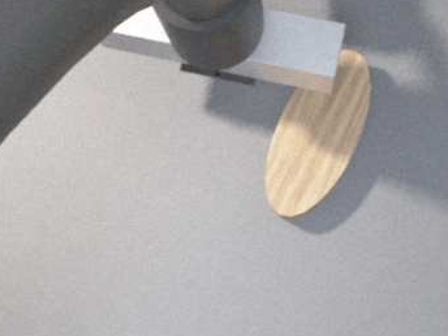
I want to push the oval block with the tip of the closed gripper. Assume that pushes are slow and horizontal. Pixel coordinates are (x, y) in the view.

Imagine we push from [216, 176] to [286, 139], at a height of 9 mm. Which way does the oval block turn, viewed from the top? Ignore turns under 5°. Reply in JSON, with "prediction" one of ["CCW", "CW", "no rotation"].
{"prediction": "no rotation"}
